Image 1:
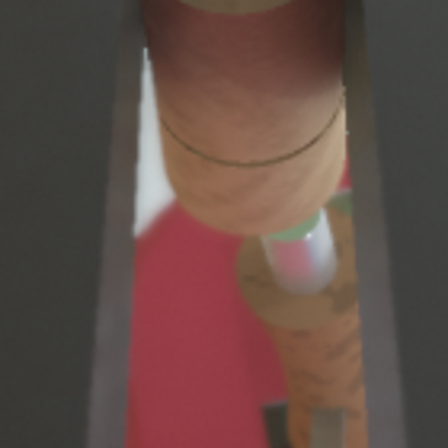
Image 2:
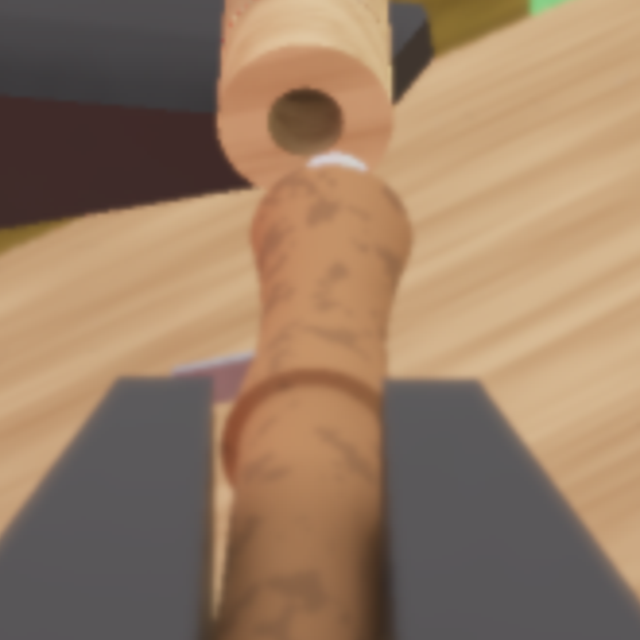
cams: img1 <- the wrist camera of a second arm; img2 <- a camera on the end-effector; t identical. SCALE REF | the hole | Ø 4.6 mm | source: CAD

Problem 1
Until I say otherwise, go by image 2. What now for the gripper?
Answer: Tilt the held insert's rear end 2 degrees to the right and 6 degrees away from the viewer, pivoting on its tip. Shift the held insert 2 mm to the left and 2 mm away from the viewer. Then guide it straight in.
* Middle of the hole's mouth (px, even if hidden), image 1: (253, 151)
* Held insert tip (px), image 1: (289, 211)
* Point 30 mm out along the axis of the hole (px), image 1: (268, 369)
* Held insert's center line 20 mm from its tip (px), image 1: (329, 354)
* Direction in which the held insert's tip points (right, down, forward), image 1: [-0.17, -0.64, -0.75]
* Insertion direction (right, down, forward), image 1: [-0.05, -0.63, -0.78]
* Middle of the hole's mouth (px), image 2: (305, 122)
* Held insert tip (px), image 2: (335, 186)
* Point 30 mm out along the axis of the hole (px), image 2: (304, 401)
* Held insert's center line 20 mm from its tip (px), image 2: (322, 345)
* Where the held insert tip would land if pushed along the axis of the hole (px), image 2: (334, 90)
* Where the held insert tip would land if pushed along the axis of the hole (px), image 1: (284, 118)
